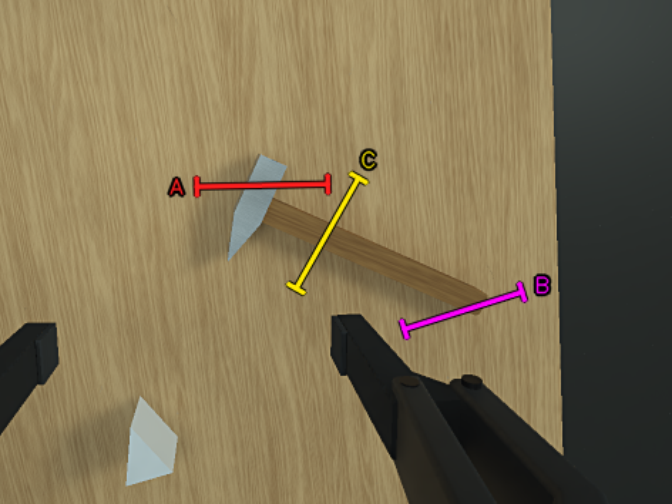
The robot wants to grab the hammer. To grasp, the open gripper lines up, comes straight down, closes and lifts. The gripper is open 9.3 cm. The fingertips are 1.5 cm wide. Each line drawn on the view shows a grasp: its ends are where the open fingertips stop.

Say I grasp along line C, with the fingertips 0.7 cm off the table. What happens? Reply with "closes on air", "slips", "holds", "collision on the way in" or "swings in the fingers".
holds
